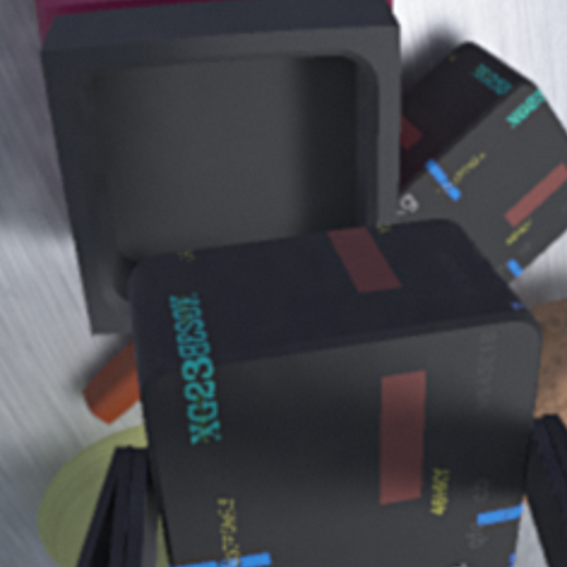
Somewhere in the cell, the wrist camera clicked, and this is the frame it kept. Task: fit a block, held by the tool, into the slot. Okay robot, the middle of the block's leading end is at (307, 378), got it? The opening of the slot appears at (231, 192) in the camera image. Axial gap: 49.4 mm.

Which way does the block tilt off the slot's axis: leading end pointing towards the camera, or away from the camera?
Away
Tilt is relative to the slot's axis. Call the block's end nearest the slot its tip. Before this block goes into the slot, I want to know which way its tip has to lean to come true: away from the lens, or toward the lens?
Toward the lens
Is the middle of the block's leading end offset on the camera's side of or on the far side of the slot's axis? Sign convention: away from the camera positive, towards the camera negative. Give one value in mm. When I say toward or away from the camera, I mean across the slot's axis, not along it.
6
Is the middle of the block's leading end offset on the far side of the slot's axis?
Yes
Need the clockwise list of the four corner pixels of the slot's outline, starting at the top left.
(75, 78), (368, 57), (366, 294), (114, 312)
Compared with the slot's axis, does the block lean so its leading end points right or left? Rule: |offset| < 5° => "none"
Left
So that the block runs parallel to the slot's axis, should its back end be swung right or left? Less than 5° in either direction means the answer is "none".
Left
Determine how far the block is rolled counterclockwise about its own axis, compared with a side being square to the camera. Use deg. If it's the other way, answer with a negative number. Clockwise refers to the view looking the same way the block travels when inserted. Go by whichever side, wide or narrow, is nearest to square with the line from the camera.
-15
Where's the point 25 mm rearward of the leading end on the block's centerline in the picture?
(344, 478)
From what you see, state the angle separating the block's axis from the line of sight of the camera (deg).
36°
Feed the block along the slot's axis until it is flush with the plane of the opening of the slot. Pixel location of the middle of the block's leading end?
(286, 216)
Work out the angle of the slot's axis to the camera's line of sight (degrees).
30°
